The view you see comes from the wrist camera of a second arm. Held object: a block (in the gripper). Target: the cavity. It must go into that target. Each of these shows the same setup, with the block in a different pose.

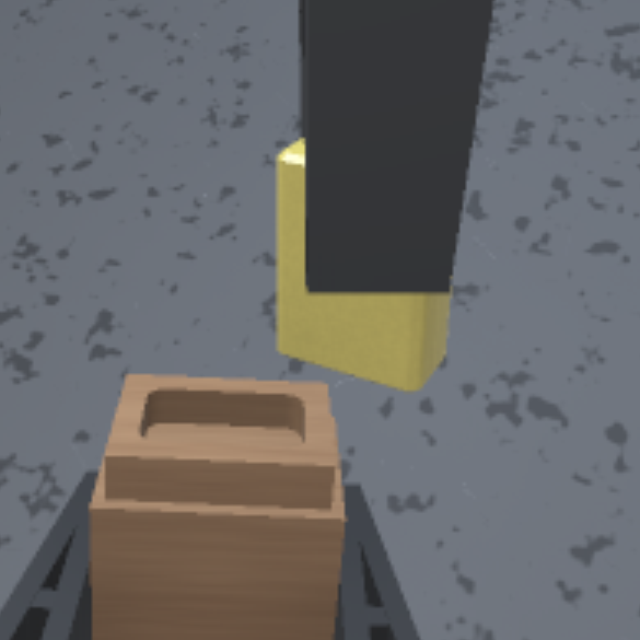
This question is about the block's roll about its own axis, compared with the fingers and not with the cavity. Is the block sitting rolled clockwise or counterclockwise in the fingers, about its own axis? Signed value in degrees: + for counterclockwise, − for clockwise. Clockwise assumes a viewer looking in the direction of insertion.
-29
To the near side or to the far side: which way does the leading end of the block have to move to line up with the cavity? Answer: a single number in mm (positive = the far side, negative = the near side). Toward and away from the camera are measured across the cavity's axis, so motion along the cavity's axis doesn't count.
-1.0
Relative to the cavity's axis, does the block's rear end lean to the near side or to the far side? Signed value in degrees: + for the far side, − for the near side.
-3
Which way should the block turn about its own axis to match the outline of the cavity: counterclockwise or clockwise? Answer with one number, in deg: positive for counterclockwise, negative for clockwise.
29
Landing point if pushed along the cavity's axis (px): (353, 421)

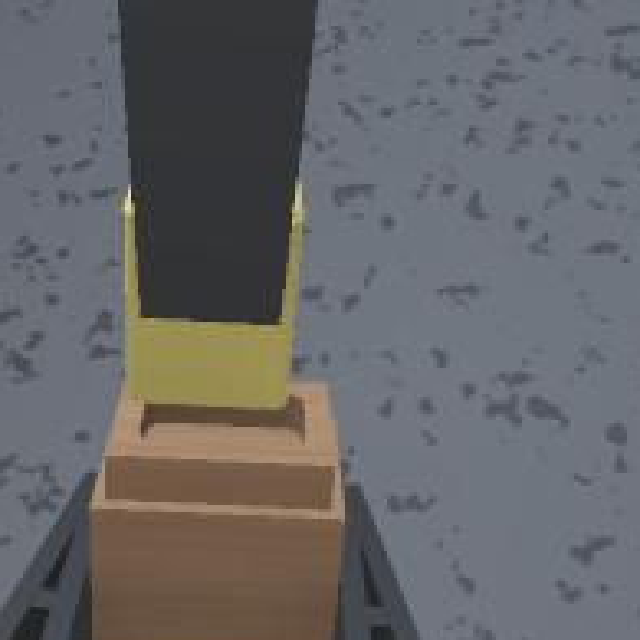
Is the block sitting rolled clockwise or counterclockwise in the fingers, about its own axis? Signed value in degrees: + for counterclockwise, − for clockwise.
0
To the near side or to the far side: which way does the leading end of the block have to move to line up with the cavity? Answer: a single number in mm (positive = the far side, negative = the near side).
1.3
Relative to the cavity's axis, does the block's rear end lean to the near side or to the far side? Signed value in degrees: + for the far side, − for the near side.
-8
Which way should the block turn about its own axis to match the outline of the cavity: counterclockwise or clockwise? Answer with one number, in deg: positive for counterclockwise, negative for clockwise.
0
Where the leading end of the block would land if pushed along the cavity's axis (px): (208, 422)

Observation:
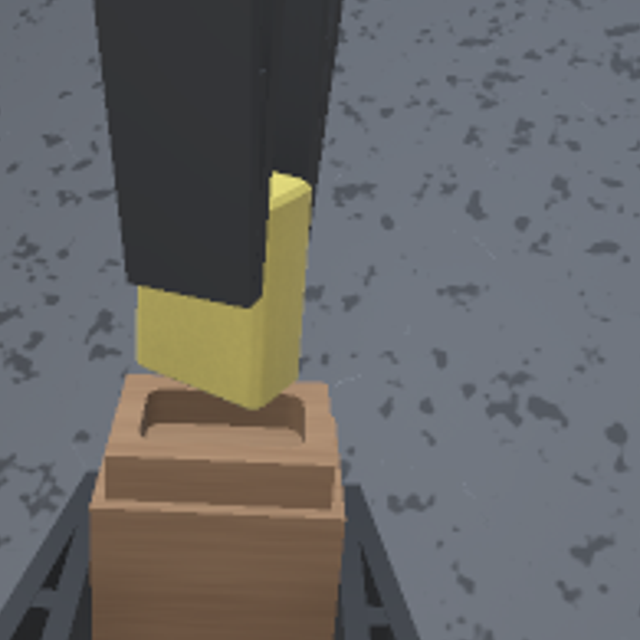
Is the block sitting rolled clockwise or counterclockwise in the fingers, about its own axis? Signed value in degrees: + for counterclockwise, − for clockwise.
-12
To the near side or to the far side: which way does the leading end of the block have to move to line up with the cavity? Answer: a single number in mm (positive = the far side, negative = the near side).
-2.2
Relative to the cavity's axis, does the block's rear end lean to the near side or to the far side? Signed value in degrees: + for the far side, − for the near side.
0
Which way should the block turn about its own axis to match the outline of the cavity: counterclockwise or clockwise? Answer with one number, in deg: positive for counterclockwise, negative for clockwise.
32
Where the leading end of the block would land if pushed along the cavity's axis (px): (215, 406)

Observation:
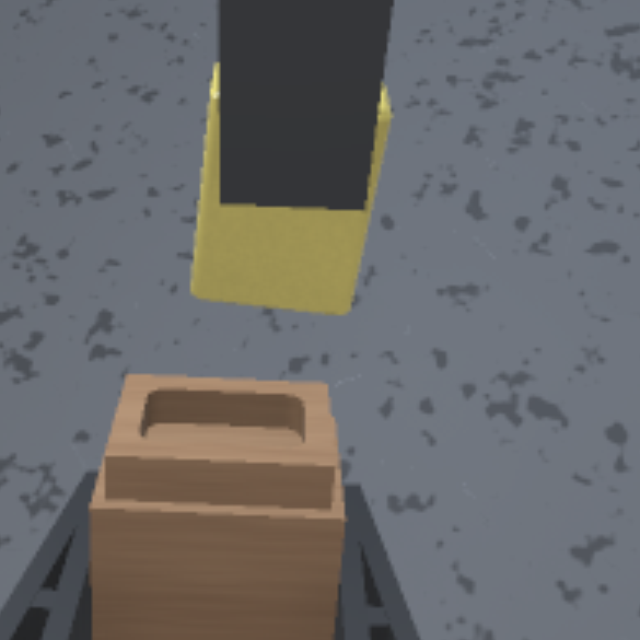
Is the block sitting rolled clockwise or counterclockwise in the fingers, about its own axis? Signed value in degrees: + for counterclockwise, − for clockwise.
0
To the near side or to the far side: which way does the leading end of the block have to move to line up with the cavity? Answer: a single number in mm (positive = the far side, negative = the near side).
-1.5
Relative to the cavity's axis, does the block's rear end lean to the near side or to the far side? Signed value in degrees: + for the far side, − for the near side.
-10
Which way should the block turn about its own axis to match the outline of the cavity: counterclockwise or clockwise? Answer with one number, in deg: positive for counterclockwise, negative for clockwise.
0
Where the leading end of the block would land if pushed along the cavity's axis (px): (263, 411)

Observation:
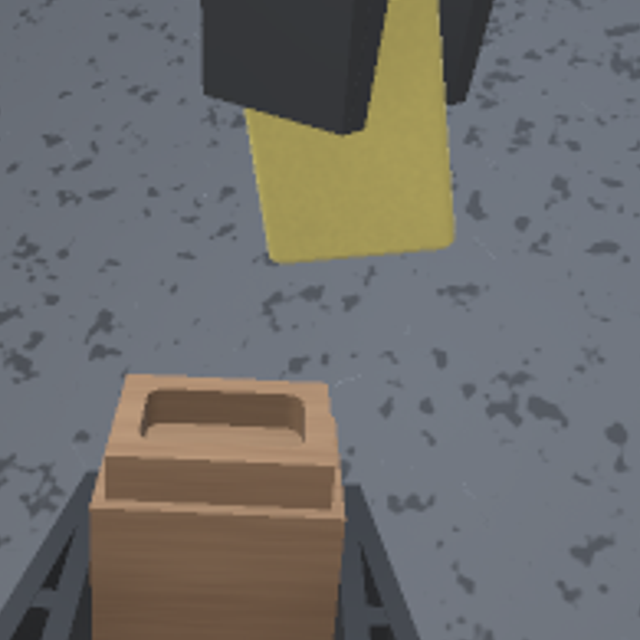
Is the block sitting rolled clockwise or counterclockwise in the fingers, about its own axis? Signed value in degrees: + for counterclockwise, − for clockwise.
29
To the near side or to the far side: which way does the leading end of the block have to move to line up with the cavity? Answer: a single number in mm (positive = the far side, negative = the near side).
8.8
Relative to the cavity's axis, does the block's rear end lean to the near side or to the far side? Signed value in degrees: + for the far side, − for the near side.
-4
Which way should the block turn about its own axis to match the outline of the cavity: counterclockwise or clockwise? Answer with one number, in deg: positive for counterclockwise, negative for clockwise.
5
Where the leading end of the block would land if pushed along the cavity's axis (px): (339, 469)

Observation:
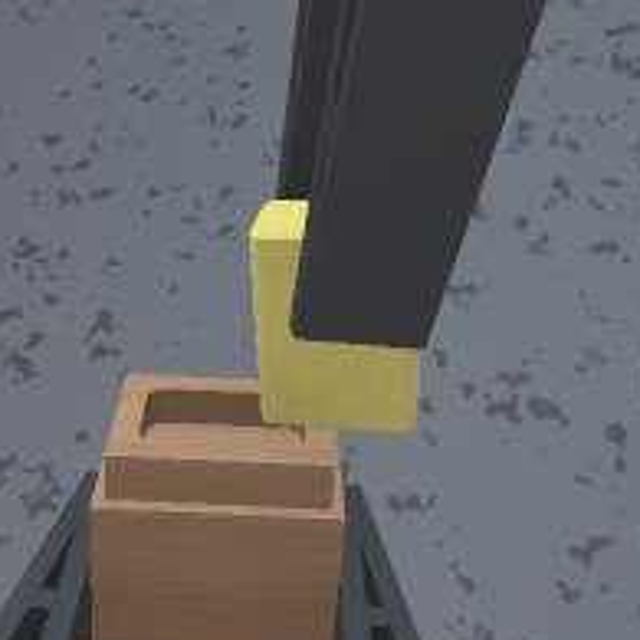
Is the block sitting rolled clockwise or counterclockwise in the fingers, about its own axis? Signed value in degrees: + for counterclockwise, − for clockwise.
-19
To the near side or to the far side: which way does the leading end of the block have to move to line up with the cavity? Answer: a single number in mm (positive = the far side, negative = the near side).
-1.8
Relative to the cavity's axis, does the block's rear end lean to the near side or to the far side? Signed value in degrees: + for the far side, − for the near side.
-2
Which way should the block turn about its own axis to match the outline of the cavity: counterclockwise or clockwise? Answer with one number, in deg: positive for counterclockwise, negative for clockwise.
11
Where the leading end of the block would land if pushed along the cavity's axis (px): (340, 416)

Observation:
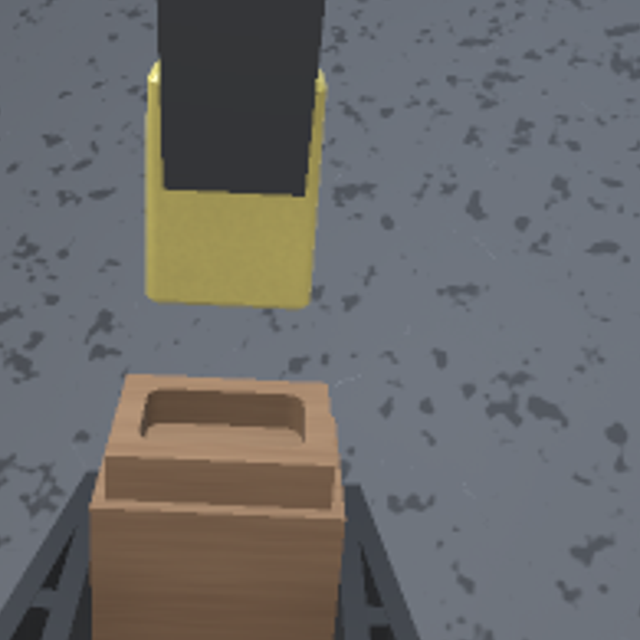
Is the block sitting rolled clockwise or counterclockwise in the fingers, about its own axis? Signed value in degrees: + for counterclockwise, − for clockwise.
0
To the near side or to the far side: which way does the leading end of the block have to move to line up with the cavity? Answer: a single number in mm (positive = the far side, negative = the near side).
0.0
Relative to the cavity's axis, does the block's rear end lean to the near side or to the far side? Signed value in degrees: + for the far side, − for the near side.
0
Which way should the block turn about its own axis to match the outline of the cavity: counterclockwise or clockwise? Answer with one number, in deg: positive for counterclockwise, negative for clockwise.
0
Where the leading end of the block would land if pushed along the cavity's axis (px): (224, 416)

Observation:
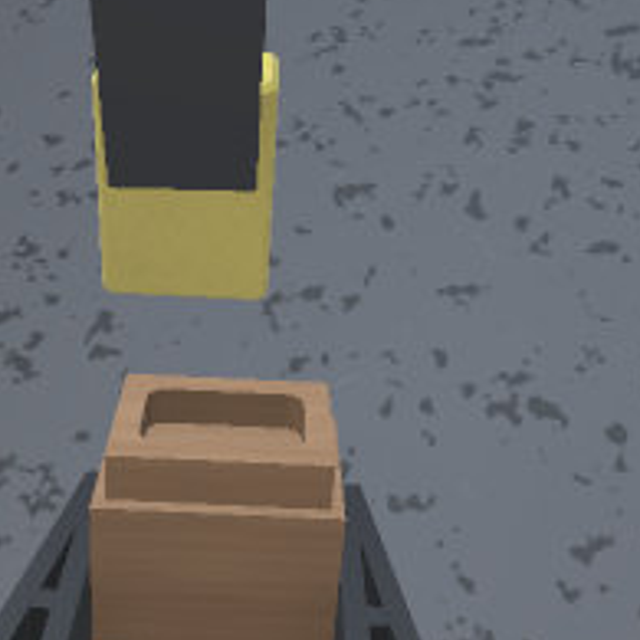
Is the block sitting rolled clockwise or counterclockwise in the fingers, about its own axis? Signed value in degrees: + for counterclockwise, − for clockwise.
0
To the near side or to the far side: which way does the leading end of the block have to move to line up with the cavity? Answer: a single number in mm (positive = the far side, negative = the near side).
-0.5
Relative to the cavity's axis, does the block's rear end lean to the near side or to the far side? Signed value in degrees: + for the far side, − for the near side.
-8
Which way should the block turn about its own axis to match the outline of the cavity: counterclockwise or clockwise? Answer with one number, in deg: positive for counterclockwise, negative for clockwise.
0
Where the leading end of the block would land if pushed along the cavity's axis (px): (185, 413)
